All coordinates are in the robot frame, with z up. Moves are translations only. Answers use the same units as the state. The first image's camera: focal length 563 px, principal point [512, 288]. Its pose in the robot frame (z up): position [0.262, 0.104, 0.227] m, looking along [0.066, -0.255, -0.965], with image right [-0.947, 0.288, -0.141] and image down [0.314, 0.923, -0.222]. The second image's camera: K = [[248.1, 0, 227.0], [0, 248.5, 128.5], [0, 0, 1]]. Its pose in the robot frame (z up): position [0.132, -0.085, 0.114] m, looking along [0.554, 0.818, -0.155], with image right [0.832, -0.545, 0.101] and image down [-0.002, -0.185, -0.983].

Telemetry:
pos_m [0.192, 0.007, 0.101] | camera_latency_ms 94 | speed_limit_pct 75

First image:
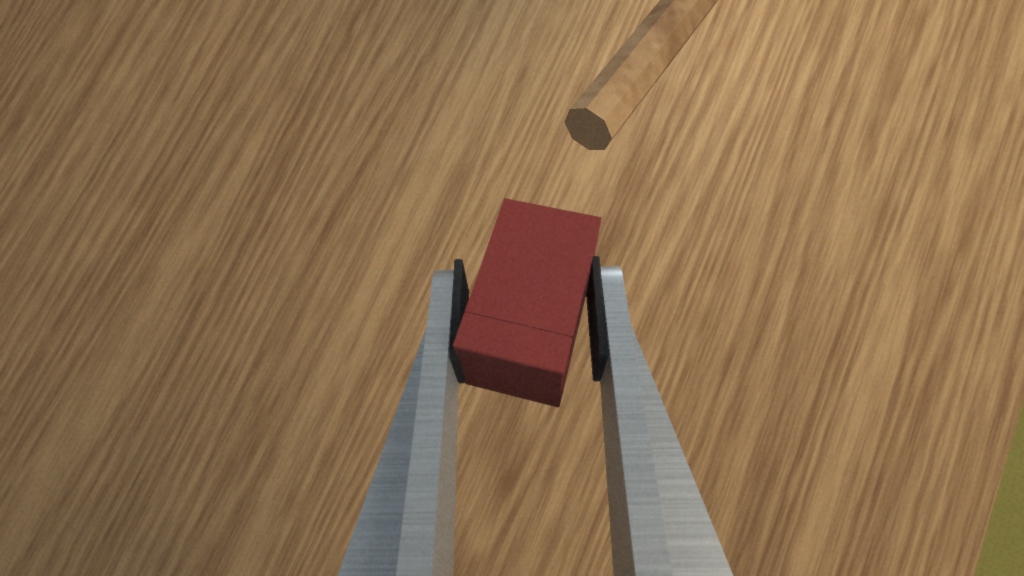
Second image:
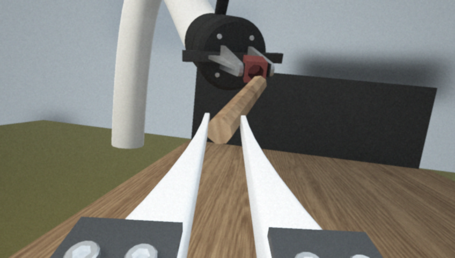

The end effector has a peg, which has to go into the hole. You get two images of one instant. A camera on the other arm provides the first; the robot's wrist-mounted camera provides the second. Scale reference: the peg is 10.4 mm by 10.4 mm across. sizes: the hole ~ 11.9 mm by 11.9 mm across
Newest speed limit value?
75%
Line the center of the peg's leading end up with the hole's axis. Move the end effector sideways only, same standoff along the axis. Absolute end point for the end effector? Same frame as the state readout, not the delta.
[0.193, 0.006, 0.102]
